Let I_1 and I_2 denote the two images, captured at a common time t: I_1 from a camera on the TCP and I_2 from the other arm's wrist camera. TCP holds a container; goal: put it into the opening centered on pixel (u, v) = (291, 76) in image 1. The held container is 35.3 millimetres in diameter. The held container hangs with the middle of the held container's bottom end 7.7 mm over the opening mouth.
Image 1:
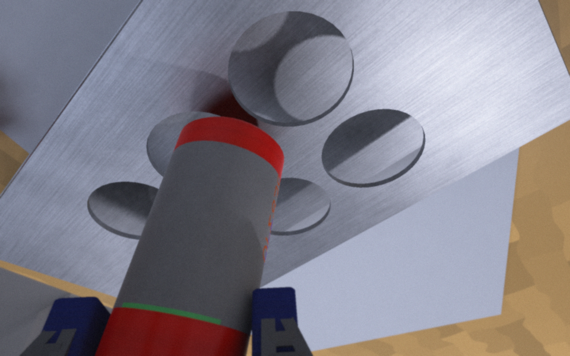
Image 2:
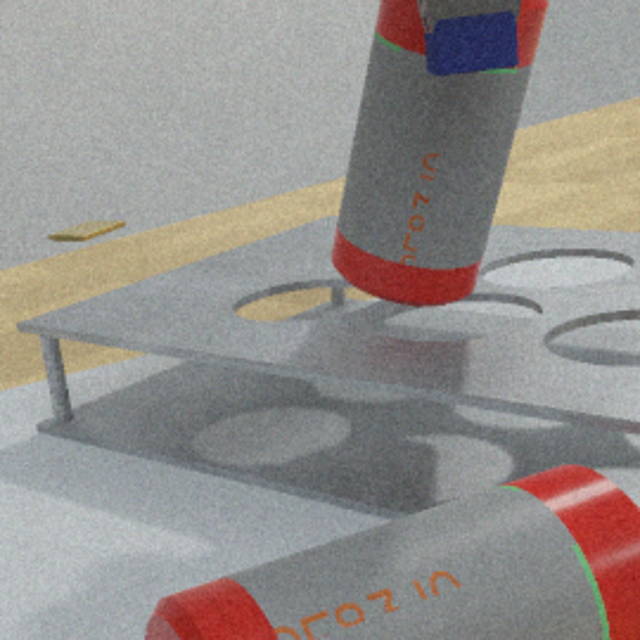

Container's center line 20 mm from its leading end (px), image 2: [419, 199]
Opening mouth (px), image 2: [308, 299]
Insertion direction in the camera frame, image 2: [0.11, 0.94, 0.32]
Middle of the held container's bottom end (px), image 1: [233, 147]
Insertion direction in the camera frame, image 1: [-0.05, -0.71, 0.71]

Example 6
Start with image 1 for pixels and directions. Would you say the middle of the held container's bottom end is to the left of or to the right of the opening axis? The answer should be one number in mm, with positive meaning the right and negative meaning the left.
-19

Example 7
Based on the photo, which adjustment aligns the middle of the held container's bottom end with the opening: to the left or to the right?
Right
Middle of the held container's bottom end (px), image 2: [401, 276]
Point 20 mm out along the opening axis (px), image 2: [299, 222]

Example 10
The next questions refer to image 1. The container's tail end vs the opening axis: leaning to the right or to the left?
Left

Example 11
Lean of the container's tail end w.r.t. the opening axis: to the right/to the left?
Left

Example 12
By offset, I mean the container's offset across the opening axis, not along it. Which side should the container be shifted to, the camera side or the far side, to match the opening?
The camera side, 22 mm.

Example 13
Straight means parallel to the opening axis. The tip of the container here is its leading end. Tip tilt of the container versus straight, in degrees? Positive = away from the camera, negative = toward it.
-16°

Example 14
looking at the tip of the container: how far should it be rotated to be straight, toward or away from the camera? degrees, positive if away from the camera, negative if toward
+16°
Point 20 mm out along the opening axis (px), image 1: [296, 113]
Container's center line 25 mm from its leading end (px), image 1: [214, 213]
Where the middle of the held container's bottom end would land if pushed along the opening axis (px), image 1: [234, 132]
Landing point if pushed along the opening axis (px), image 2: [404, 307]

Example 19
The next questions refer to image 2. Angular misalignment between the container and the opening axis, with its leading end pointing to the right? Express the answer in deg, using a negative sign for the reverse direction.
-16

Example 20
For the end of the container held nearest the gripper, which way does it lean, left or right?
right
